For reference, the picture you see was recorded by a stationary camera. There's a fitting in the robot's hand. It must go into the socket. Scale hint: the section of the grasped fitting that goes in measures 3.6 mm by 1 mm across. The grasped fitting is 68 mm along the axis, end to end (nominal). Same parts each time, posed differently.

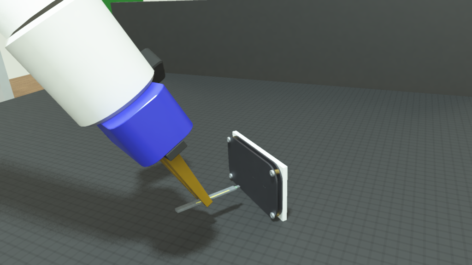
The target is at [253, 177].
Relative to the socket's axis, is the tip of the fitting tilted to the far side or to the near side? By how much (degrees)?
5 deg to the far side

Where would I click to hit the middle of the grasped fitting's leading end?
[239, 186]

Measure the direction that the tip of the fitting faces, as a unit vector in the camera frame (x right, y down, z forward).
[0.84, -0.25, 0.49]

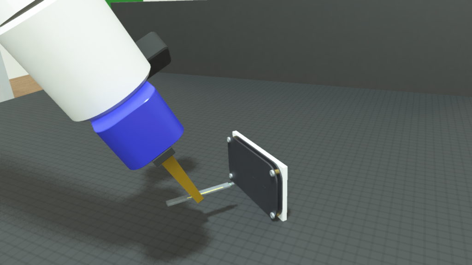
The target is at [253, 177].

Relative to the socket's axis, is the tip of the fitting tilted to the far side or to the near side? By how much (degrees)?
0 deg

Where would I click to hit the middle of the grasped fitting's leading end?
[233, 183]

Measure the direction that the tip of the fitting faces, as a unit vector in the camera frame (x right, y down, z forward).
[0.89, -0.21, 0.41]

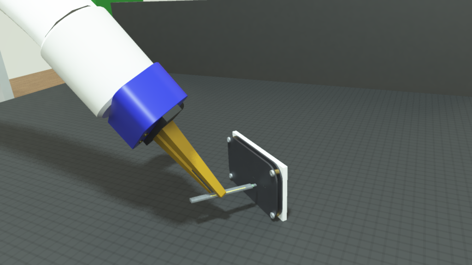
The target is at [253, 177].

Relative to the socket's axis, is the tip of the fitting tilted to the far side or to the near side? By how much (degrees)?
0 deg

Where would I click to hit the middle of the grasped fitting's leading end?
[256, 184]

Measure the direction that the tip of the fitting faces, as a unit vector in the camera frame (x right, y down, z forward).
[0.90, -0.16, 0.39]

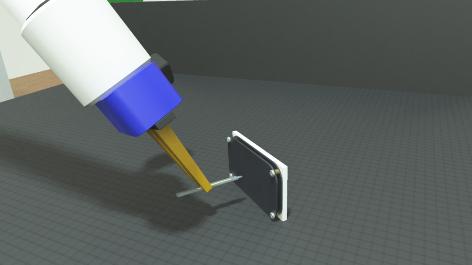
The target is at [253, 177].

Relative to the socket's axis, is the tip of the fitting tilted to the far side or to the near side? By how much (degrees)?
0 deg

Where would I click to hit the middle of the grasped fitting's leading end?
[241, 176]

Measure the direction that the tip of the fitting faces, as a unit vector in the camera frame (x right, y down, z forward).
[0.89, -0.21, 0.40]

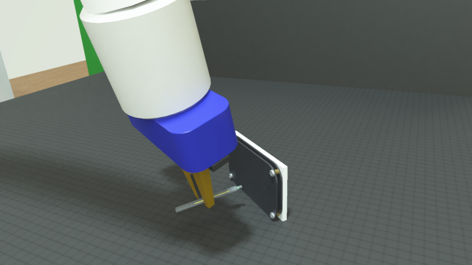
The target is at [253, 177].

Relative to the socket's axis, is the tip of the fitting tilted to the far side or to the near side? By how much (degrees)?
17 deg to the near side

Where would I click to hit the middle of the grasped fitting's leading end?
[241, 186]

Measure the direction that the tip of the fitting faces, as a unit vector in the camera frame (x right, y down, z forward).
[0.94, -0.32, 0.13]

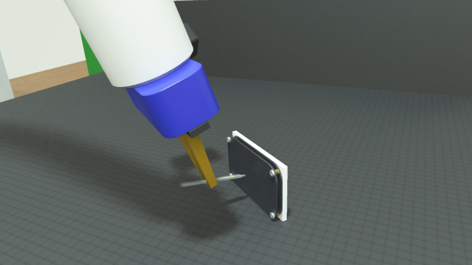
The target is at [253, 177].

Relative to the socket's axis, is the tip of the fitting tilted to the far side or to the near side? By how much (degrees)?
6 deg to the far side

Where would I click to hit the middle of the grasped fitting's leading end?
[244, 175]

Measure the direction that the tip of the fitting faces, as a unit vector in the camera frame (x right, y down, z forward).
[0.88, -0.08, 0.48]

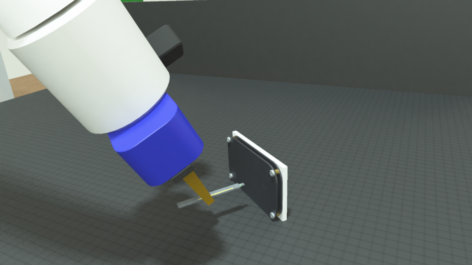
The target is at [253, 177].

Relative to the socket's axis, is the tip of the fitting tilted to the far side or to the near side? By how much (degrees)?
1 deg to the near side

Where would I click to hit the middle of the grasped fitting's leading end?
[243, 184]

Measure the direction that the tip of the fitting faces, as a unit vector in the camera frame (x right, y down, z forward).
[0.89, -0.23, 0.40]
